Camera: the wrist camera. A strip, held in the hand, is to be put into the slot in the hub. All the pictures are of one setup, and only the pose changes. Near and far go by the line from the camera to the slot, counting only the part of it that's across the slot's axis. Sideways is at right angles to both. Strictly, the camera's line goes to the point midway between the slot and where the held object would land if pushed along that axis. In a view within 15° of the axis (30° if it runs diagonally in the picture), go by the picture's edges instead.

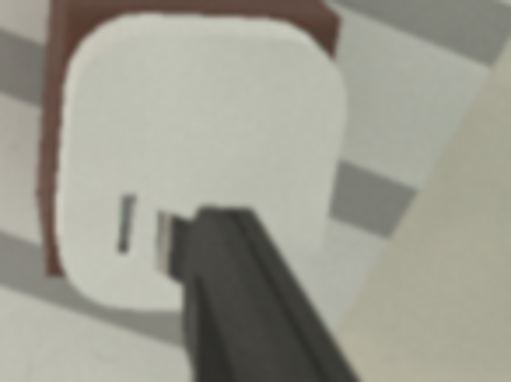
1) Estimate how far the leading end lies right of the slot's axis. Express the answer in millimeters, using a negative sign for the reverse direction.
3.7

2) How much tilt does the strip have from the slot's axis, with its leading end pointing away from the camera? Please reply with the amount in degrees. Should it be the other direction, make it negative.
19

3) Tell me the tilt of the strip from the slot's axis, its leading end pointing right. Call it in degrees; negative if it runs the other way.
-7

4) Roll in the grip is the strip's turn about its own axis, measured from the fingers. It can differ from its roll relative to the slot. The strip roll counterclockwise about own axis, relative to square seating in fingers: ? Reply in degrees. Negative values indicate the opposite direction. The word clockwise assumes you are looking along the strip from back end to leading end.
0

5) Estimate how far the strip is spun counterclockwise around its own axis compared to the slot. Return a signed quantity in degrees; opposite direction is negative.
0

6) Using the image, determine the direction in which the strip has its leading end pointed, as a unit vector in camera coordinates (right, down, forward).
[-0.01, -0.12, 0.99]

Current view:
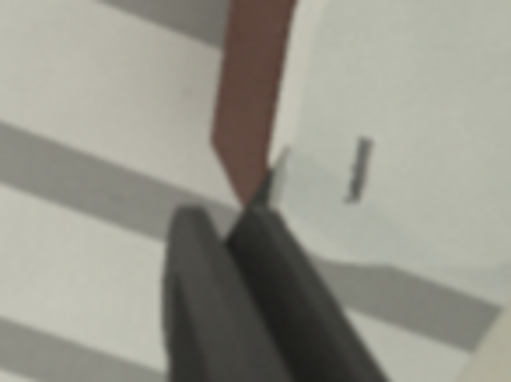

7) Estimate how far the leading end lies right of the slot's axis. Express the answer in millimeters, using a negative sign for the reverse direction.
-10.4

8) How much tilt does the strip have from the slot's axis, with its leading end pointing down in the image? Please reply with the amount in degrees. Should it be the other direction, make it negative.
3

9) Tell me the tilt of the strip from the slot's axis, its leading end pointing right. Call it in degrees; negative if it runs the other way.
24

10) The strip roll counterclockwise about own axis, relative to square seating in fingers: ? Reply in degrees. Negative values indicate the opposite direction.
0

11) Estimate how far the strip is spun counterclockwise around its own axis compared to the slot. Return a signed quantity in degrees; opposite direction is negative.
0

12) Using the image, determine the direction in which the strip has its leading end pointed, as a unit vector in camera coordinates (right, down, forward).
[0.41, -0.38, 0.83]

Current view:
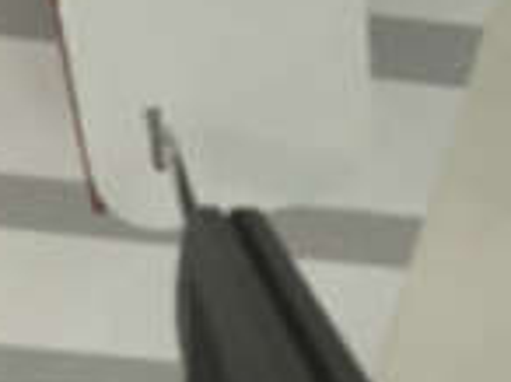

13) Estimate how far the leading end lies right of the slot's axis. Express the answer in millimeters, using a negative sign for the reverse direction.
1.0

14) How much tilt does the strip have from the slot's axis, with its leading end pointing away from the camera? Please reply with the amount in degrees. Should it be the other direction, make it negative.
1

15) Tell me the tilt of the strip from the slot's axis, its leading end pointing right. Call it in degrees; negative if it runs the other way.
1

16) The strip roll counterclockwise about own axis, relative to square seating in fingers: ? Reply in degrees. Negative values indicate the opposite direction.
12

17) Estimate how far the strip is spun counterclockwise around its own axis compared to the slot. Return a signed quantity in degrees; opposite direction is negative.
-3

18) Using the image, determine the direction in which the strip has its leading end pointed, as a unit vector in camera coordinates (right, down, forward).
[0.02, -0.47, 0.88]
